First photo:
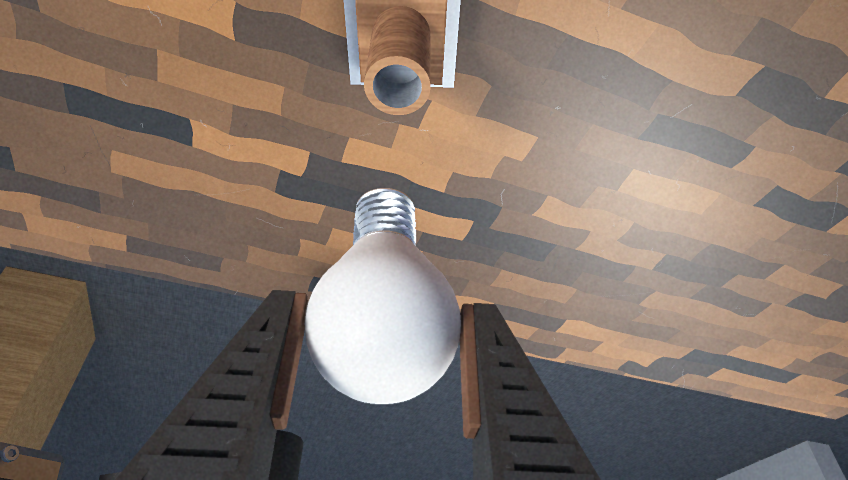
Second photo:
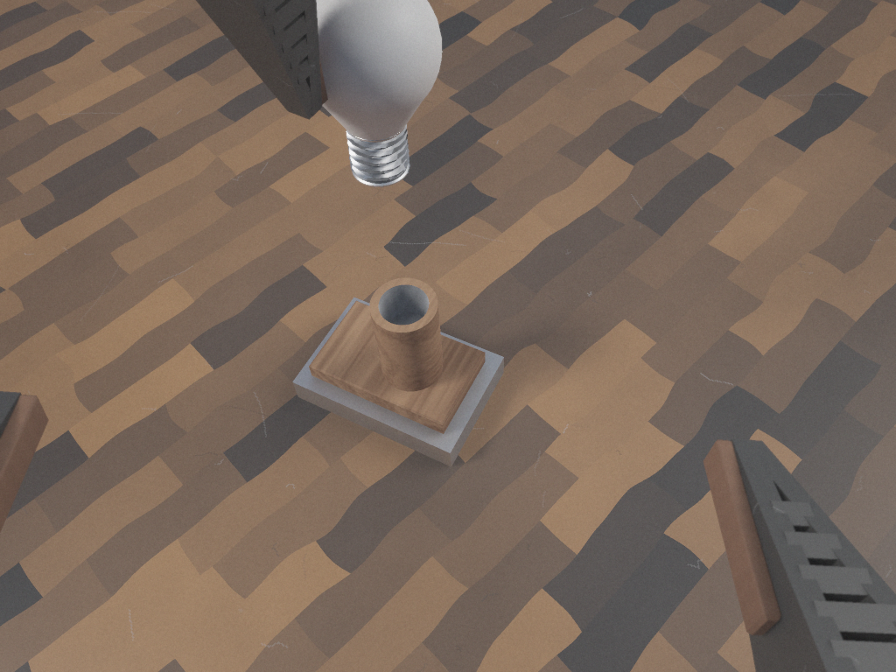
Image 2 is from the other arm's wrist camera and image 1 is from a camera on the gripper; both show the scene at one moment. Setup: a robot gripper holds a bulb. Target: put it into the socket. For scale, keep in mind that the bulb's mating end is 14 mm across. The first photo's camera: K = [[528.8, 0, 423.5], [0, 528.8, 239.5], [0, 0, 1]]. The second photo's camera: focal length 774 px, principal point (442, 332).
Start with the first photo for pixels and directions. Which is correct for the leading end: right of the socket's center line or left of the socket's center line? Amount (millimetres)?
0.6 mm left
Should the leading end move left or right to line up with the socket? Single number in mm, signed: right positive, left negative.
0.6
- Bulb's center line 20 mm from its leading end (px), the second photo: (373, 96)
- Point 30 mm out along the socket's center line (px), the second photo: (393, 234)
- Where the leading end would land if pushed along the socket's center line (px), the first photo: (395, 85)
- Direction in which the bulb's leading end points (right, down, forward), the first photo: [-0.04, -0.75, 0.66]
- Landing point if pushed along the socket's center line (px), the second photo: (400, 304)
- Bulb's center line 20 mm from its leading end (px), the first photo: (384, 276)
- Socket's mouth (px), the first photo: (397, 87)
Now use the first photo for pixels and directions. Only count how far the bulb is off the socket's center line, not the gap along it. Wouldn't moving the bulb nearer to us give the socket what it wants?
No
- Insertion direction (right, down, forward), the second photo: [0.05, 0.57, 0.82]
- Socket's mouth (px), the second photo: (403, 304)
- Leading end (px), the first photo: (385, 208)
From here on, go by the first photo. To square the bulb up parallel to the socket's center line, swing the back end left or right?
Left
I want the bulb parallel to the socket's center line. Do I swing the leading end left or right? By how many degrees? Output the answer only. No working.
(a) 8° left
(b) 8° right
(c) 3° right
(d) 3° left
c
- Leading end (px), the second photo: (380, 169)
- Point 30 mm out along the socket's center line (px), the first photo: (392, 149)
